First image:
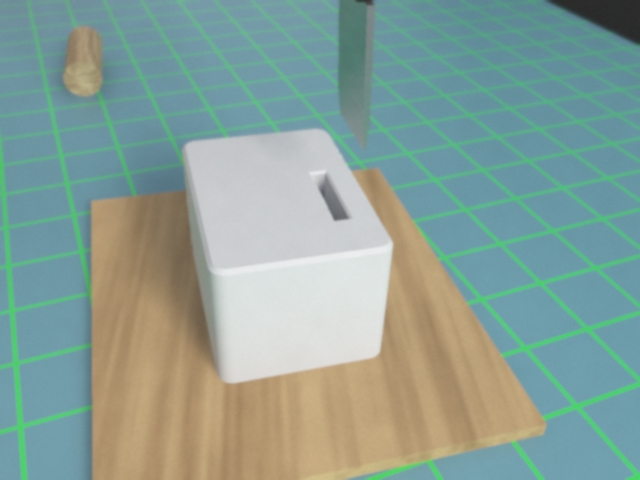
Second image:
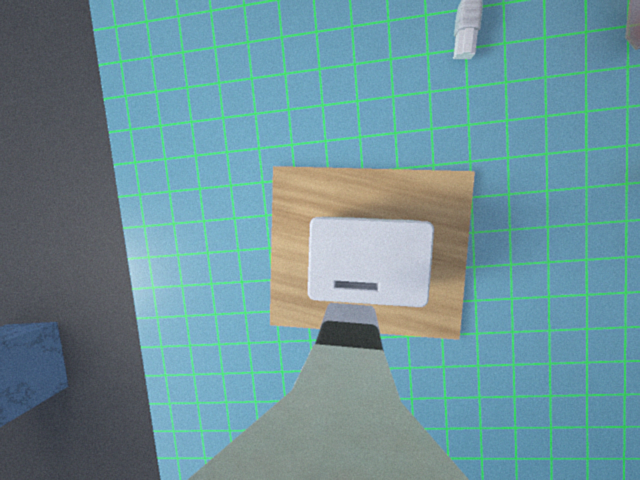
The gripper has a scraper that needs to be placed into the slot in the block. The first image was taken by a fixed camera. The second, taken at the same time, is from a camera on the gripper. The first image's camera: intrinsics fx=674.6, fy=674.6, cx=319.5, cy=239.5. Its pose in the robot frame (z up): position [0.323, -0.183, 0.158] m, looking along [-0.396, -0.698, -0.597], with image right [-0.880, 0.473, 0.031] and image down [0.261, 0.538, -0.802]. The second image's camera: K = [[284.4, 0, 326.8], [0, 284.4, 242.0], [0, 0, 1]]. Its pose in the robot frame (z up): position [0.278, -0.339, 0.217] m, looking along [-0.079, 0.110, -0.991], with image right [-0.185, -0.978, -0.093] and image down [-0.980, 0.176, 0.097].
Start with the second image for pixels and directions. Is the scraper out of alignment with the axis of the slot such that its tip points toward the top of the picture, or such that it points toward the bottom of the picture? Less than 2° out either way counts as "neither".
down
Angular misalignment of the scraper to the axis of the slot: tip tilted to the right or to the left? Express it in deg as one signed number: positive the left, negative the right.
0
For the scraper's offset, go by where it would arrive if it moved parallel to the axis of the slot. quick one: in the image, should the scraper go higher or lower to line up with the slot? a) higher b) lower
a
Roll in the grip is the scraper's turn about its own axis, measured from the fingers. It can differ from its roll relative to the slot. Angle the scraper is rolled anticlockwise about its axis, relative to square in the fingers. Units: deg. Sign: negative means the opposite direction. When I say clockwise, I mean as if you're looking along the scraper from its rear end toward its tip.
0
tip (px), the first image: x=352, y=130
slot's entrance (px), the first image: x=329, y=194
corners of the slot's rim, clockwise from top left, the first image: x=311, y=173, x=325, y=171, x=349, y=217, x=334, y=219
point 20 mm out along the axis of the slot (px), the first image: x=332, y=135
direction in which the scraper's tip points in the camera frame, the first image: [0.01, 0.79, 0.61]
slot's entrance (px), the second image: x=356, y=285
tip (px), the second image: x=351, y=305
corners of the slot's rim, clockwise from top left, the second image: x=334, y=280, x=378, y=283, x=378, y=290, x=334, y=287
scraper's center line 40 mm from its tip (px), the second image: x=349, y=333
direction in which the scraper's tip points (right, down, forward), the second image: [0.10, -0.05, 0.99]
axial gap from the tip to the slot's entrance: 23 mm
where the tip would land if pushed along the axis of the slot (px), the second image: x=351, y=293
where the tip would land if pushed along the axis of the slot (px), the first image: x=348, y=197
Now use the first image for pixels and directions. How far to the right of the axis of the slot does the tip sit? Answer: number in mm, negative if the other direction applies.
+6
